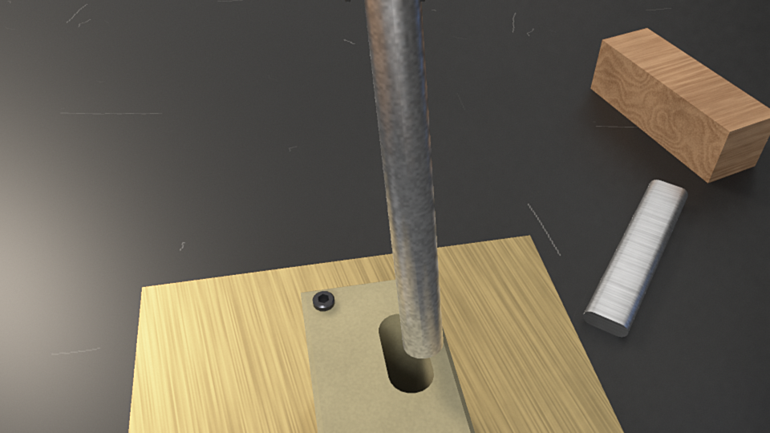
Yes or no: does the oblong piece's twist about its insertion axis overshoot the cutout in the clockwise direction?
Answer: Yes
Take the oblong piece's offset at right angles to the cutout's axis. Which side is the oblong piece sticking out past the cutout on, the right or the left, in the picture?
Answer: right
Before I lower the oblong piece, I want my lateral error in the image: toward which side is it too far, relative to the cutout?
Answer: The right.
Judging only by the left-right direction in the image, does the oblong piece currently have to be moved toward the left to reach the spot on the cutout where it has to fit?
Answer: Yes
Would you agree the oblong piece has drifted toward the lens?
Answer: No
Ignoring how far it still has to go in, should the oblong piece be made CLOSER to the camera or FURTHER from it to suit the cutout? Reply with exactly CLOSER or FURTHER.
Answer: CLOSER
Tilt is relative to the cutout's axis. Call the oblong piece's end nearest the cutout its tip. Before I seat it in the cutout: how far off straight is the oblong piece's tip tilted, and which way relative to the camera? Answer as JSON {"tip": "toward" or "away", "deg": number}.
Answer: {"tip": "toward", "deg": 7}
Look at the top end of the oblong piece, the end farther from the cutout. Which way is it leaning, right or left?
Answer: Left
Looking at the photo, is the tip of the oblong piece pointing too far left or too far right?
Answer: It's pointing too far right.
